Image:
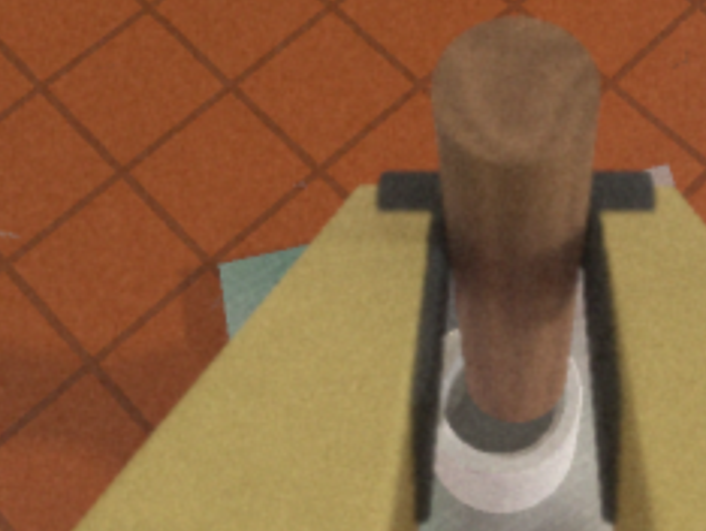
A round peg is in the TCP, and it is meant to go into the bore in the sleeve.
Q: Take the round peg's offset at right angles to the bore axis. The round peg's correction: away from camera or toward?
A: Toward the camera.
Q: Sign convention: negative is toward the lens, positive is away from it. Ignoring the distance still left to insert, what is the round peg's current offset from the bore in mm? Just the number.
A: 1
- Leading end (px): (515, 371)
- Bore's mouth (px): (499, 393)
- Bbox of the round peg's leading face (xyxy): [464, 322, 567, 422]
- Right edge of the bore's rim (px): (558, 392)
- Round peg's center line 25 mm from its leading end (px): (515, 302)
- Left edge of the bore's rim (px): (440, 394)
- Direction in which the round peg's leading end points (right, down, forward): [0.00, 0.49, 0.87]
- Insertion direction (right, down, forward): [0.00, 0.49, 0.87]
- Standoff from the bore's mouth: 6 mm
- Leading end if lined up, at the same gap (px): (499, 380)
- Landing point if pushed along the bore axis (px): (515, 384)
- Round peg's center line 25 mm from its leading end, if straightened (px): (515, 302)
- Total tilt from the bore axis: 0°
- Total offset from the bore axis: 2 mm
